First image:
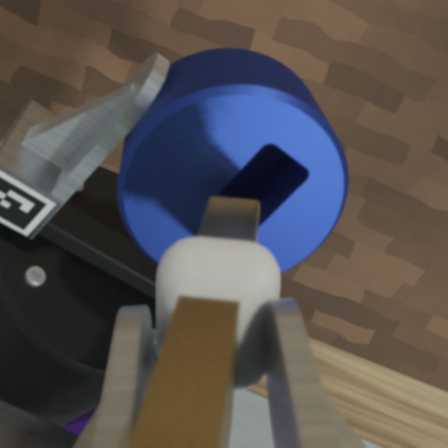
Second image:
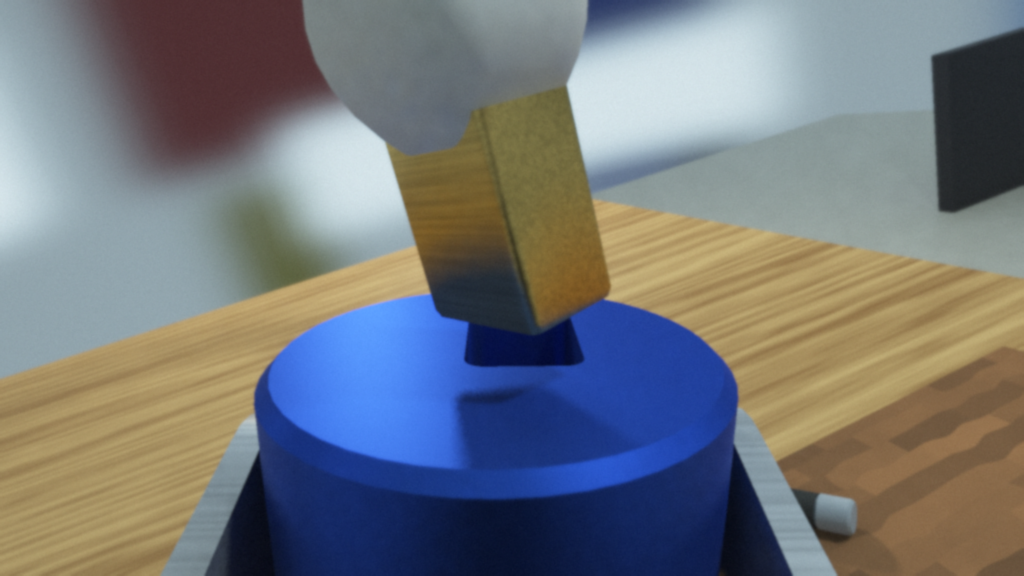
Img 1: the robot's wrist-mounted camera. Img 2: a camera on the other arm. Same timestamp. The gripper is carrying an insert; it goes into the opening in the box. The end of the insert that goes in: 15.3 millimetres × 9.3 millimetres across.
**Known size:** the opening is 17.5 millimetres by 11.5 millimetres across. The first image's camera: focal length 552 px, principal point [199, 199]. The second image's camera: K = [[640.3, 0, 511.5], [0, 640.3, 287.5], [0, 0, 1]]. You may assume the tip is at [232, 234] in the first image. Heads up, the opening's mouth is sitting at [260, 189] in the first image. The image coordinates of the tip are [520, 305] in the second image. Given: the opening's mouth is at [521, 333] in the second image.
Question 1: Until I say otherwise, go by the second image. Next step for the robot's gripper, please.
Tilt the insert's back end 14° right, pivoting on its tip. Turn it 38° clockwise, as seen from its back end. Move the insert 8.4 mm away from the camera. Then slide it straight in.
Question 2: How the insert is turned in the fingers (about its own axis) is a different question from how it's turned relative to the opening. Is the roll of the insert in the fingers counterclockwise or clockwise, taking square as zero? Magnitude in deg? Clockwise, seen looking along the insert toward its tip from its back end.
clockwise, 4°
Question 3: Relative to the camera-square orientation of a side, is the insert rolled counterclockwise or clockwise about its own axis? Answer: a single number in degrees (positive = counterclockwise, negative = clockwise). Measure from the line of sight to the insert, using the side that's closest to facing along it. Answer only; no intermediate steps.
35
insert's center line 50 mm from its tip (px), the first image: [189, 441]
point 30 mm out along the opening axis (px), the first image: [288, 294]
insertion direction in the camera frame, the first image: [-0.05, -0.52, 0.85]
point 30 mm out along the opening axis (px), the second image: [522, 28]
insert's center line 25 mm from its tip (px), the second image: [444, 16]
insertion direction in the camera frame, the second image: [0.00, 0.96, 0.28]
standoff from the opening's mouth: 5.8 mm
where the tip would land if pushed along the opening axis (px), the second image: [520, 365]
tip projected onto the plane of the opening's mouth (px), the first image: [229, 217]
